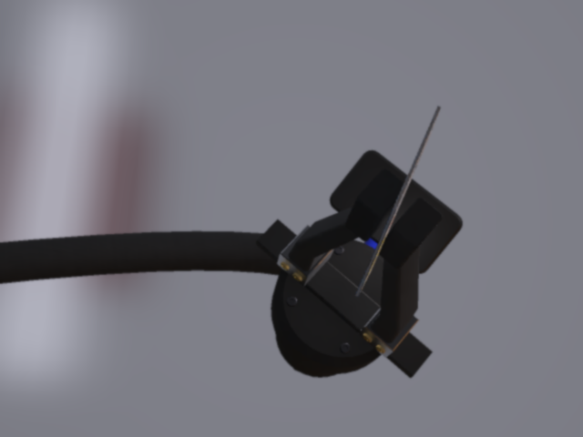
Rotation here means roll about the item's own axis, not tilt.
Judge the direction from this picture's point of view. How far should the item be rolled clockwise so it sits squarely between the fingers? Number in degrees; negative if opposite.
17
